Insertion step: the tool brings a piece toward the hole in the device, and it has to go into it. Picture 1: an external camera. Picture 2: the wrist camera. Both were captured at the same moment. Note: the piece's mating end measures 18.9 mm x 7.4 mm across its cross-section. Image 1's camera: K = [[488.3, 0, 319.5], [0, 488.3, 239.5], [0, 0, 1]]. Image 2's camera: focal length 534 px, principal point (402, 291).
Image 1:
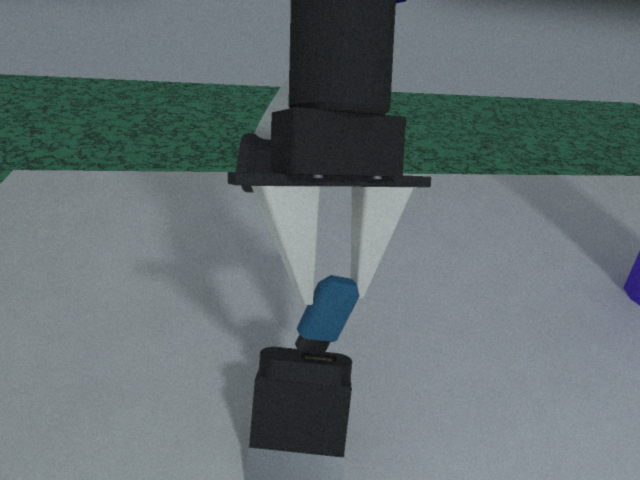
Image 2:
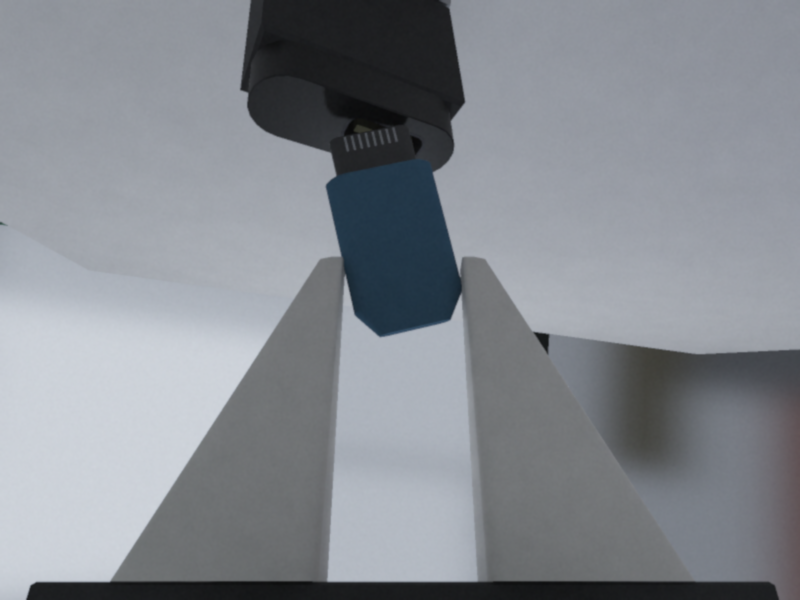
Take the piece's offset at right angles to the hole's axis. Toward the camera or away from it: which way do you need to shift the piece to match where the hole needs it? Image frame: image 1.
Toward

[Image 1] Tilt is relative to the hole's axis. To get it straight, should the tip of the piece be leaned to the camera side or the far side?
Lean it 12° to the camera side.

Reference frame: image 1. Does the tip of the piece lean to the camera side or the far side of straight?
It leans to the far side, by 12°.

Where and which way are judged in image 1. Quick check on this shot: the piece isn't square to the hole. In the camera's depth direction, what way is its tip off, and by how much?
Away from the camera, 12°

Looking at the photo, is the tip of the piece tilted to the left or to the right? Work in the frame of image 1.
To the left.

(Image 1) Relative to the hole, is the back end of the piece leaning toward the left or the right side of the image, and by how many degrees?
Toward the right side, 18 degrees

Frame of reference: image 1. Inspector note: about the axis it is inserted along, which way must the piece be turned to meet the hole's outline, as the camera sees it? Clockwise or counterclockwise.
clockwise

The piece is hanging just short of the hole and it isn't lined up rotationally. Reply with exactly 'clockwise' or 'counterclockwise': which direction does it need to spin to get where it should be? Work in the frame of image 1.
clockwise

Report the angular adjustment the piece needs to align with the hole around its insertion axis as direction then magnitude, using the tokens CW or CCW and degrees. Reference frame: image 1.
CW 28

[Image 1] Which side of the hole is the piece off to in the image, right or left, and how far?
Left, 5 mm

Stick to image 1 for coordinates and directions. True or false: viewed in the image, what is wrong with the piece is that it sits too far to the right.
False

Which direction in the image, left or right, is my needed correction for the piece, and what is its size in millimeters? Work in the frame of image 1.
Right, 5 mm
